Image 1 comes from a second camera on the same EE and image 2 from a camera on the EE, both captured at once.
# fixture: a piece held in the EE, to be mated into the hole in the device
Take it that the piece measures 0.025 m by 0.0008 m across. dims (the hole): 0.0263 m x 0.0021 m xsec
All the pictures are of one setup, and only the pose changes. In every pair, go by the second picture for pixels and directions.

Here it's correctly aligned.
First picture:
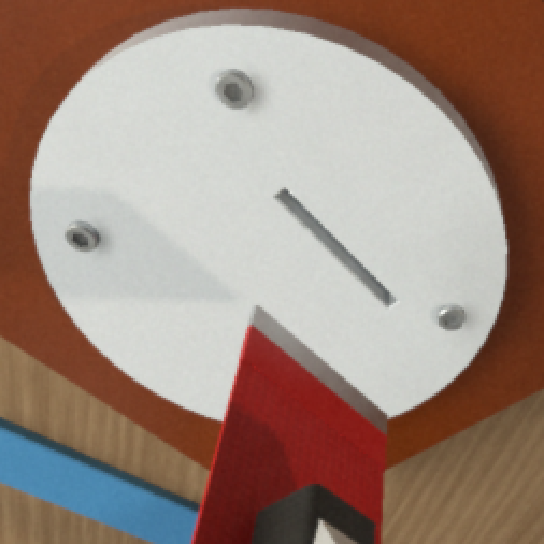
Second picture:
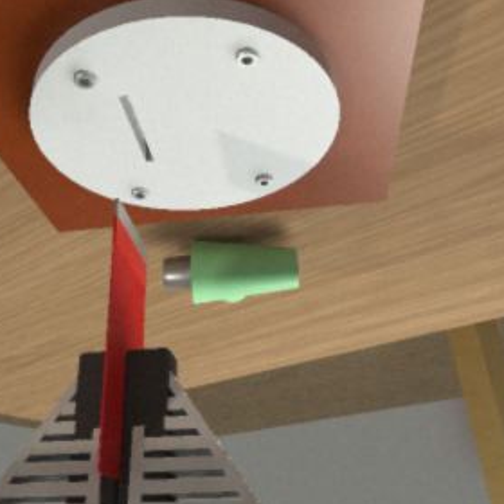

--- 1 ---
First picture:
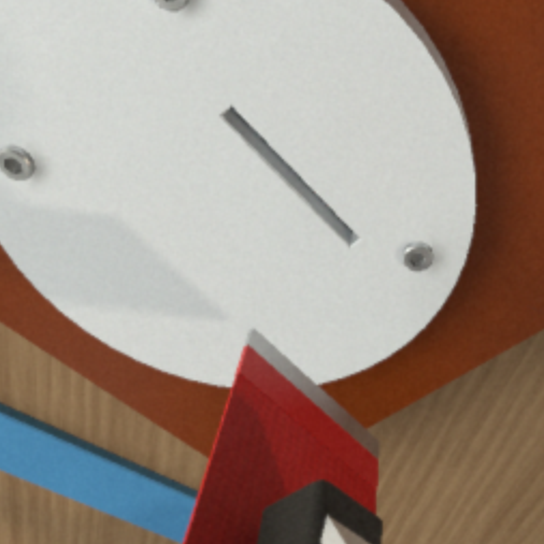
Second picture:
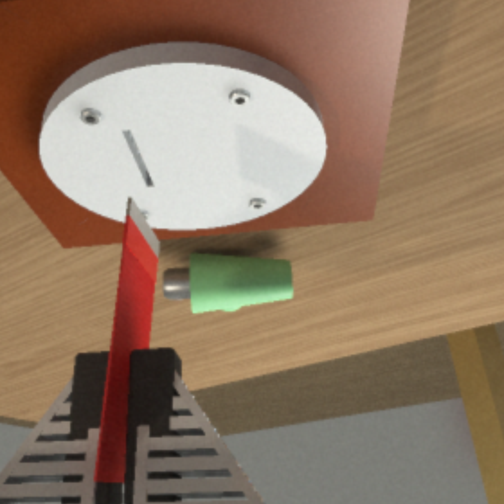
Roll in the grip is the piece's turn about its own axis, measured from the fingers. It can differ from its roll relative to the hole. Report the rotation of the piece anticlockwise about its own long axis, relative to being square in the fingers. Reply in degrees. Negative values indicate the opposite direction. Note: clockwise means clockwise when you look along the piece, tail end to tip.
0.2
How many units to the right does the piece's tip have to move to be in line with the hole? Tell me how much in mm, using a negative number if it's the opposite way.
-2
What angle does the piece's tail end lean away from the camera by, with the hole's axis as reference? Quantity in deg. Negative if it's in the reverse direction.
6.2
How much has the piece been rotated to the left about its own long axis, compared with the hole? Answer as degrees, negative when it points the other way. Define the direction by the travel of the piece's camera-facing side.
0.0
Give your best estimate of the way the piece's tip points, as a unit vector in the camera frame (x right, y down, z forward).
[0.07, -0.89, 0.45]

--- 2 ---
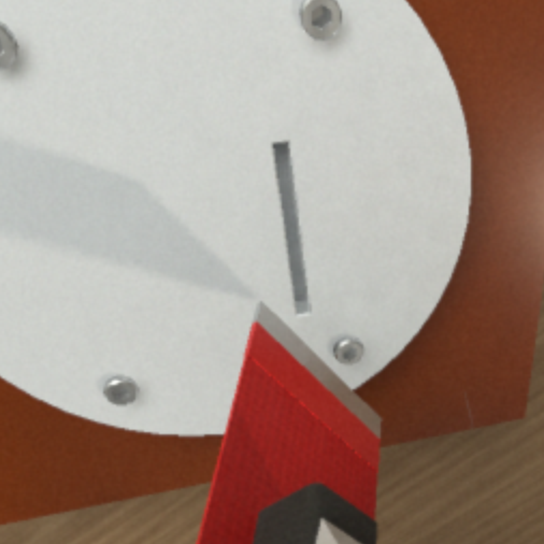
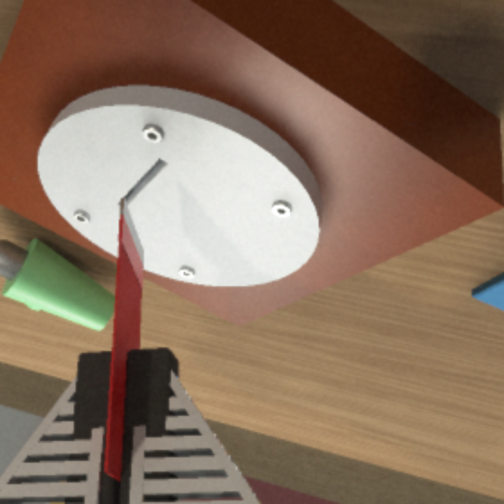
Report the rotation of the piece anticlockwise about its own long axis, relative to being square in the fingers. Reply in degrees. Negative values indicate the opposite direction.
-4.6
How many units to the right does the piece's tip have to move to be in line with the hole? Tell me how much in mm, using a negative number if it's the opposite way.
-2
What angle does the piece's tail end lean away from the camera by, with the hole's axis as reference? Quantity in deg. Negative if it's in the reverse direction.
0.1
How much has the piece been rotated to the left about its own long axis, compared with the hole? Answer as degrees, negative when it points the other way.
34.1
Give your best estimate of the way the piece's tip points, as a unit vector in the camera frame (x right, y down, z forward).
[-0.01, -0.84, 0.54]

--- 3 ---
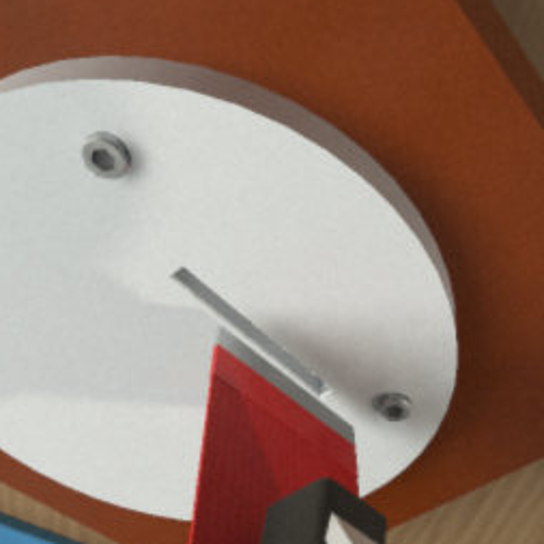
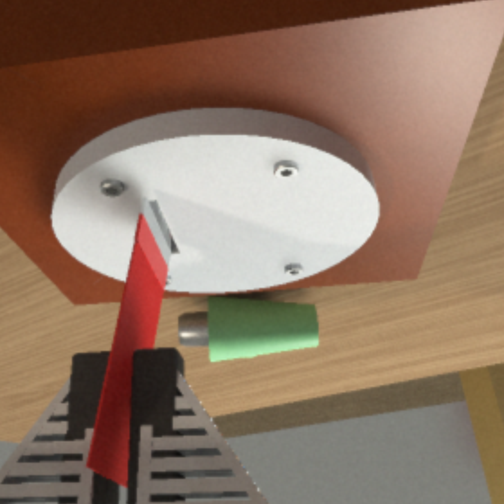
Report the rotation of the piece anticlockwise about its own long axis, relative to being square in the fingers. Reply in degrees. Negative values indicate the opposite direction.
-0.1
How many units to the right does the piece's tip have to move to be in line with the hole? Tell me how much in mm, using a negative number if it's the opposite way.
1
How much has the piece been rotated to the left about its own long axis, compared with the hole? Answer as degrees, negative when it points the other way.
0.0
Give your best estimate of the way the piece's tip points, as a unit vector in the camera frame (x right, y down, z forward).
[0.14, -0.83, 0.54]

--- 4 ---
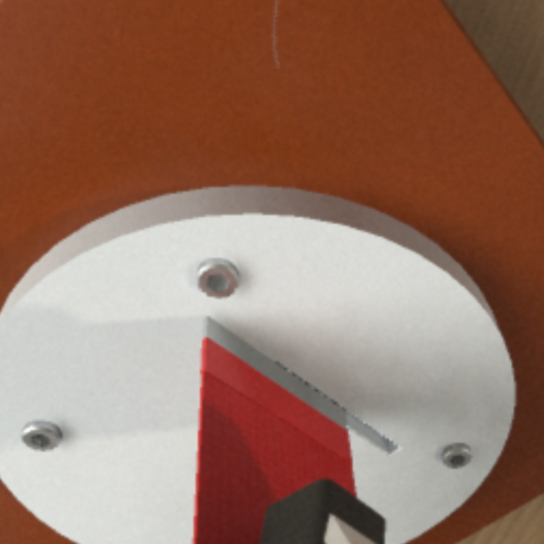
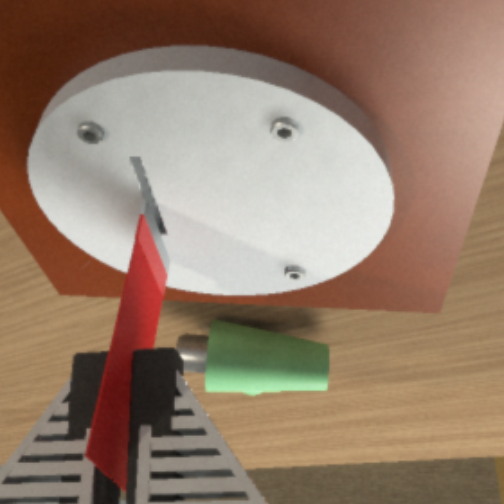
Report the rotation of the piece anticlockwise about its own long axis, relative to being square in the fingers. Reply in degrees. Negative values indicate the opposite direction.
-0.4
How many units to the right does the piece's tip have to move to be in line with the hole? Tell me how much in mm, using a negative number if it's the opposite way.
-3
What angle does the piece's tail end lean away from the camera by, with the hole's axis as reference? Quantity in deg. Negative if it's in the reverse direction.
0.1
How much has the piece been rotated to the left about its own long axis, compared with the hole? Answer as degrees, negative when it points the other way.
0.0
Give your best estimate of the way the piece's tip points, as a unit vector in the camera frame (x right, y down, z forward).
[0.14, -0.78, 0.61]
